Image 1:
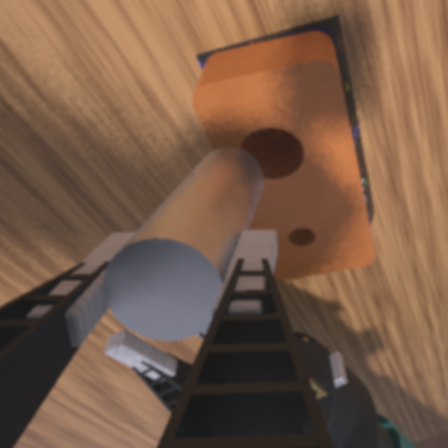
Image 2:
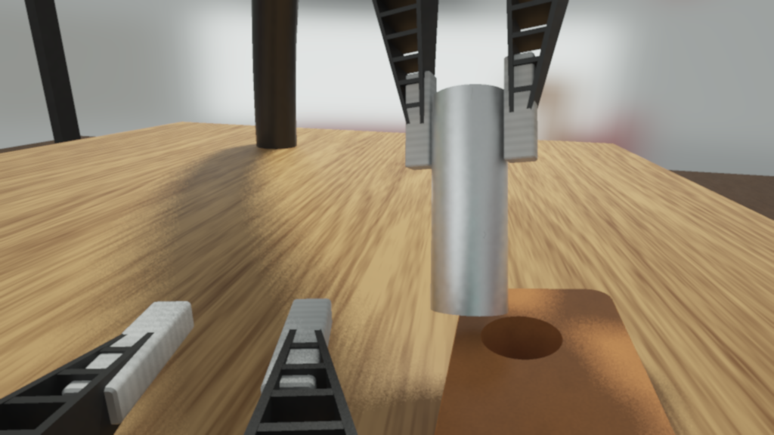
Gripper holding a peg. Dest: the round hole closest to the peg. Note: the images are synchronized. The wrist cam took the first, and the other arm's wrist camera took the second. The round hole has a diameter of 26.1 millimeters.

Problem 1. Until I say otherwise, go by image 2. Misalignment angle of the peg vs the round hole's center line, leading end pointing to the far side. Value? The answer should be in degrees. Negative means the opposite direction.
-21
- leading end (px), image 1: x=230, y=178
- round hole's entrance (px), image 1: x=272, y=154
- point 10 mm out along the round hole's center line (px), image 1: x=271, y=170
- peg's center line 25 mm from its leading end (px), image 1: x=215, y=204
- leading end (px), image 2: x=468, y=310
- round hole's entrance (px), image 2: x=520, y=336
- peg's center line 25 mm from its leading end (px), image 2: x=468, y=235
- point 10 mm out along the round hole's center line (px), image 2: x=519, y=309
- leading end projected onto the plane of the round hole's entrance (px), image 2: x=470, y=335
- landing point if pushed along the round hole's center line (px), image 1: x=233, y=163
